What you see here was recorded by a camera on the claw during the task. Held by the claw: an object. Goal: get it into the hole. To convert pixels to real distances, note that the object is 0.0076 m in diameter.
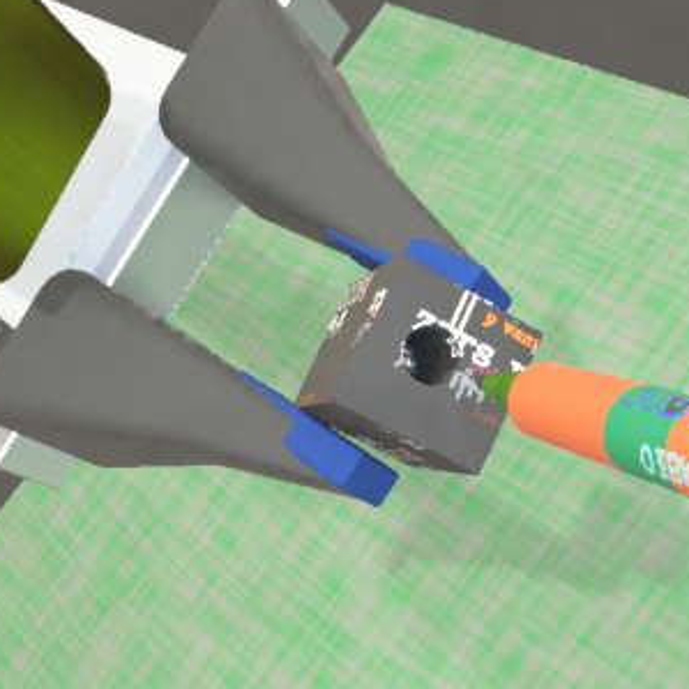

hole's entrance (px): (432, 354)
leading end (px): (476, 380)
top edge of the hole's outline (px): (426, 324)
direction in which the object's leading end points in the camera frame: [-0.37, -0.25, 0.90]
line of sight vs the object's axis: 24°
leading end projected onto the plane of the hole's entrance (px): (431, 387)
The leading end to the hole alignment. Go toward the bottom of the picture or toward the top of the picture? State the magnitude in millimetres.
up, 4 mm
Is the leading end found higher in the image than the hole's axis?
no
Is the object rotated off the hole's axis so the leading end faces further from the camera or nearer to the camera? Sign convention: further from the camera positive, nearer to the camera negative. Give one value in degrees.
-1
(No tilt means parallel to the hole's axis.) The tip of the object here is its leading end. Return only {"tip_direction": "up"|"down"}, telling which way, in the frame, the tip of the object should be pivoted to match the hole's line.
{"tip_direction": "down"}
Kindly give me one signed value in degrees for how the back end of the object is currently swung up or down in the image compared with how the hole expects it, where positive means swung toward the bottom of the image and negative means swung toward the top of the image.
+10°
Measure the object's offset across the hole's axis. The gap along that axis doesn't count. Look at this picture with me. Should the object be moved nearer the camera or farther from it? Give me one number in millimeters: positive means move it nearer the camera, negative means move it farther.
-1 mm
